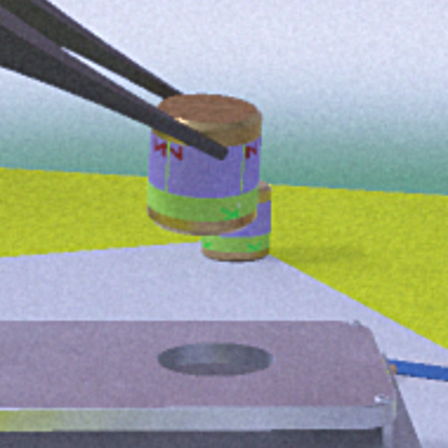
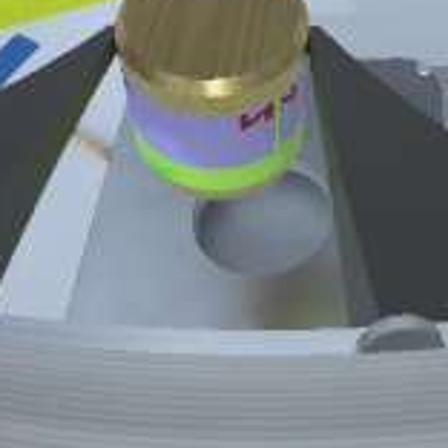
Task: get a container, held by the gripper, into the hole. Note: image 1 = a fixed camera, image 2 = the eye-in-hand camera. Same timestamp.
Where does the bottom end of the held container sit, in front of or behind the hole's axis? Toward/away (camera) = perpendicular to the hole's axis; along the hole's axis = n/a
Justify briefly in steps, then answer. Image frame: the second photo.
The second photo: lower end at (219, 134), hole at (261, 213)
The first photo: lower end at (201, 218), hole at (215, 359)
Let g be the gap along the axis, d the offset away from the second photo's camera, and s the offset to the right in the second photo
s ≈ -3.6 mm
In the second photo it looks 19.1 mm out along the axis: 0.51 g + 0.86 d + 0.01 s = 19.1
In the first photo it looks 44.3 mm out along the axis: 0.96 g + 0.11 d - 0.25 s = 44.3
Solving: g = 45.8 mm, d = -4.9 mm
Answer: in front
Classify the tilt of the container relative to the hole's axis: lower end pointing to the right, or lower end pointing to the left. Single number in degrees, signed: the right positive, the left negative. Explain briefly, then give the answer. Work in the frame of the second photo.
Lower end at (219, 134)
30 mm back along its center line: (212, 40)
If it were straight, that would be at (188, 42)
The difference has a component of 23.5 px to the right
At about 5.31 px/mm, that's 23.5 / 5.31 = 4.4 mm
Its top leans asin(4.4 / 30) = 8° that way, so its lower end points to the left
Answer: -8
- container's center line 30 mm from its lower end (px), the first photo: (206, 129)
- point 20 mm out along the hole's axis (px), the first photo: (217, 297)
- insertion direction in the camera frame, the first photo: [-0.03, 1.00, 0.02]
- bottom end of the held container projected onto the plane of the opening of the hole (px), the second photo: (253, 232)
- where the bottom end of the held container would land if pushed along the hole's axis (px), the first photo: (197, 357)
